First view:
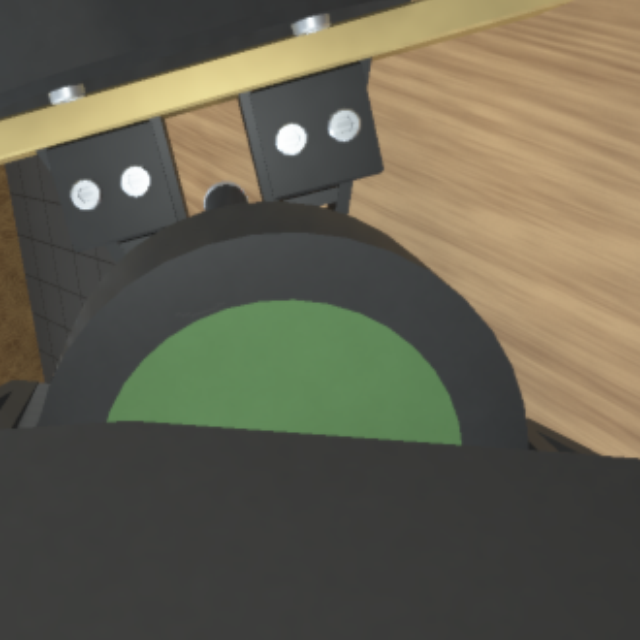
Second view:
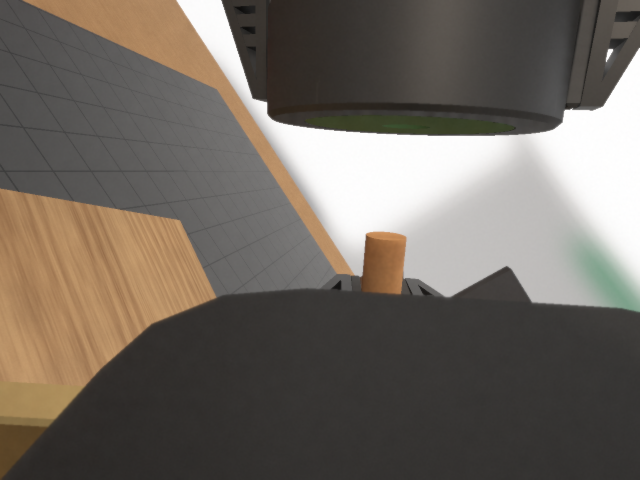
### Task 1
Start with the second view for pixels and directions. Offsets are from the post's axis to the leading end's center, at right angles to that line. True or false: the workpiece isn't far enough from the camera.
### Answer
True
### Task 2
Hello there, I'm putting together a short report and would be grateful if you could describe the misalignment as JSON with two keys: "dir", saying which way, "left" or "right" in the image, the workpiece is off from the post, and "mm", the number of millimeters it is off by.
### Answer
{"dir": "right", "mm": 1.8}
